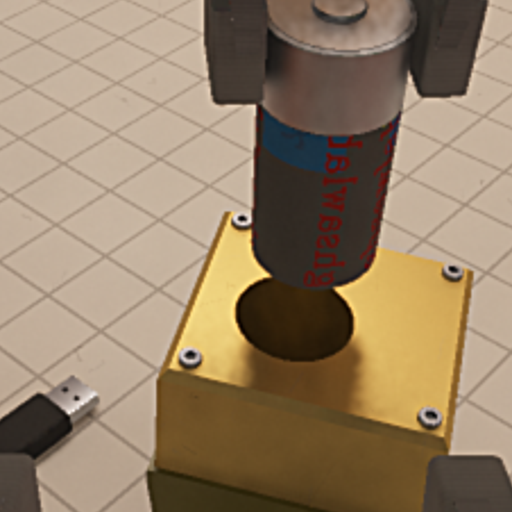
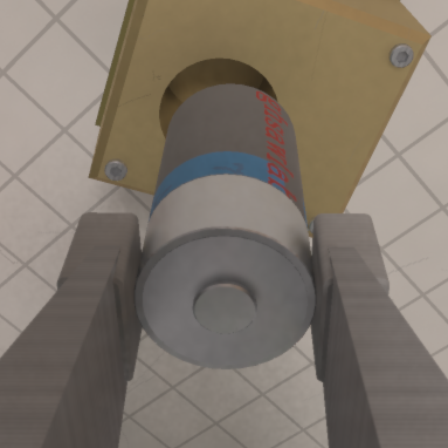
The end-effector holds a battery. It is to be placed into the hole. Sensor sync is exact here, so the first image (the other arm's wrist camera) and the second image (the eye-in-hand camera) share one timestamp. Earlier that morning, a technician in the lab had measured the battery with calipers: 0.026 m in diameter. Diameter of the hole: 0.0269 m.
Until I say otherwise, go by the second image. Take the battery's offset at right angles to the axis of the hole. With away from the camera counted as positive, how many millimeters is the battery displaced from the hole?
-1.9 mm
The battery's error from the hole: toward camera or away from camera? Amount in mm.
Toward camera, 1.9 mm.
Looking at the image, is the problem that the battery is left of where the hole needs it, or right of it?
It's right of it.
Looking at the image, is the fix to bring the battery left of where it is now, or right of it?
The fix is to bring it left.
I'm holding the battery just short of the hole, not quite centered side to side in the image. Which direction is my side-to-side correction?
Leftward.
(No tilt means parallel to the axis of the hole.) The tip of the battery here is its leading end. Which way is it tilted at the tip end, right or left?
right
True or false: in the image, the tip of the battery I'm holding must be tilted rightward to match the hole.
False
